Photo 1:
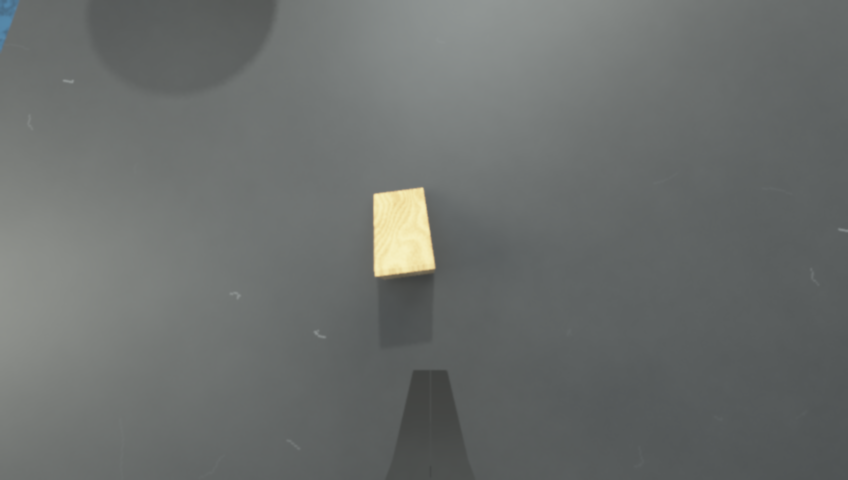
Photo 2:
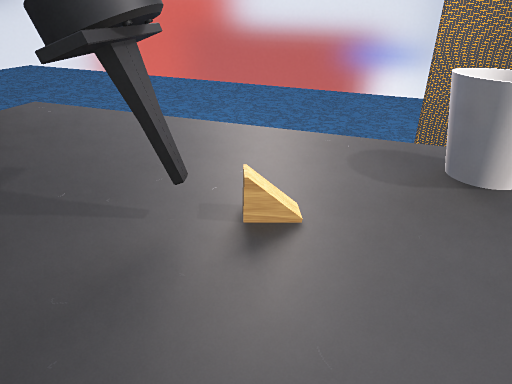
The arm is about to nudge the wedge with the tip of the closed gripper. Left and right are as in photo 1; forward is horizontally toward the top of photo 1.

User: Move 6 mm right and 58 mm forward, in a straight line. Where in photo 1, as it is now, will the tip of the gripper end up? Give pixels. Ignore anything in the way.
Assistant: (444, 222)

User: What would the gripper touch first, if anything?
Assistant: The wedge

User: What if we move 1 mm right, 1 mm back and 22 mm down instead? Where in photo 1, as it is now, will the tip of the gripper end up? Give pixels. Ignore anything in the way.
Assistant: (432, 367)

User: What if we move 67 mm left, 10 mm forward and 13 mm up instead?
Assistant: (237, 351)

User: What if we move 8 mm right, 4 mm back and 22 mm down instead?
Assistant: (449, 376)

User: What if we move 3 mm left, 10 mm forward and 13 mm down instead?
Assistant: (422, 344)

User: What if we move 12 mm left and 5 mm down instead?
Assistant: (400, 373)
